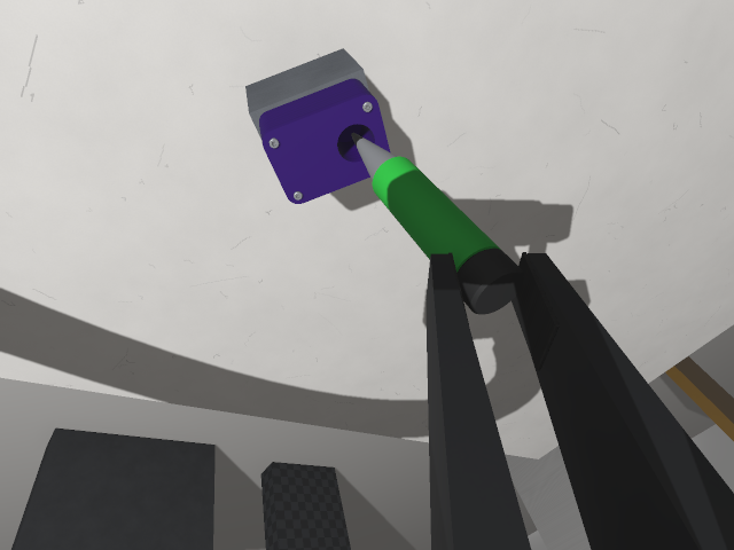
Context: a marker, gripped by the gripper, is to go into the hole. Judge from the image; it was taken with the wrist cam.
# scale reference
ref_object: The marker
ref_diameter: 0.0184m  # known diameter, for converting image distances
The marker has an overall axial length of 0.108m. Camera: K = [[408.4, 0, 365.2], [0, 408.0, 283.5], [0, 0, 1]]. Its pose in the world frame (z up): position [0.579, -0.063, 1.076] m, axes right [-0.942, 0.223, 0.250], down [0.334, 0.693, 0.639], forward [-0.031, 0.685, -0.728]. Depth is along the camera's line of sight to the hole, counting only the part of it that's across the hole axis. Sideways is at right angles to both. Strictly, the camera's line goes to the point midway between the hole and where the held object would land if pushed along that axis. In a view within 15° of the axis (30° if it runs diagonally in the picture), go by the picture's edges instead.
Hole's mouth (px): (356, 143)
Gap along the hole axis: 10 mm
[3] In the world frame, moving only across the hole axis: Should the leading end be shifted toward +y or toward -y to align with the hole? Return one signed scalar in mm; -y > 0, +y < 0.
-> -9
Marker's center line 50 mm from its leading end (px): (404, 191)
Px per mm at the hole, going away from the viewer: 1.9
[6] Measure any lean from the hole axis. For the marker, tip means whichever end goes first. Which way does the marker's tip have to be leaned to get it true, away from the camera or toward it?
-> Away
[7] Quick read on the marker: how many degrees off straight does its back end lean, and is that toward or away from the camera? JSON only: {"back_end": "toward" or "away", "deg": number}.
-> {"back_end": "away", "deg": 9}
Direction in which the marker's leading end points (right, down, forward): [-0.41, -0.66, 0.63]
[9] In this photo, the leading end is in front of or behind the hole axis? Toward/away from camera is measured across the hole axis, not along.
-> In front
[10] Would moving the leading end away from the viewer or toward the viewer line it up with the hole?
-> Away
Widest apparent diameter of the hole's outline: 39 px
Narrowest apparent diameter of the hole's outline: 36 px
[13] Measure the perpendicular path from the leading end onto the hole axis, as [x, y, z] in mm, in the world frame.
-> [-1.7, 9.4, 0.0]
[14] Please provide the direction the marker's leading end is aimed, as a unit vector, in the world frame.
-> [0.15, -0.12, -0.98]
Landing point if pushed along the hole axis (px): (348, 126)
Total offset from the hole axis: 10 mm
